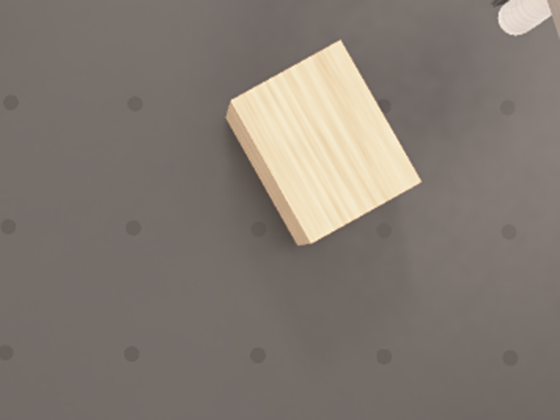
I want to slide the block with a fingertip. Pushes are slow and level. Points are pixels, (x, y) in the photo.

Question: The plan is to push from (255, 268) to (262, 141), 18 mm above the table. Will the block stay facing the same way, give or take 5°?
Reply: No.
